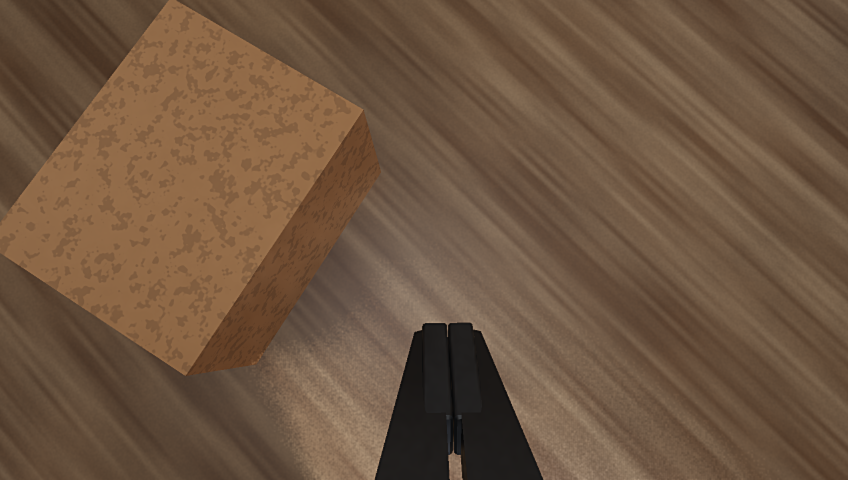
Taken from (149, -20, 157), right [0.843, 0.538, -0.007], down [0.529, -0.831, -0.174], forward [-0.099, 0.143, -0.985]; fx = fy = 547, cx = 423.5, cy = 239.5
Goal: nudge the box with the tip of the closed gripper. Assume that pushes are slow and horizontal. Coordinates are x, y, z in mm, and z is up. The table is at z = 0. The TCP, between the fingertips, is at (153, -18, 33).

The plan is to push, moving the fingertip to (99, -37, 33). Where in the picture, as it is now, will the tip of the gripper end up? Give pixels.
(203, 281)

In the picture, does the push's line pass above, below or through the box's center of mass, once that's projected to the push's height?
Below it

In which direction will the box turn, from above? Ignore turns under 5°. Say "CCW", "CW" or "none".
CW
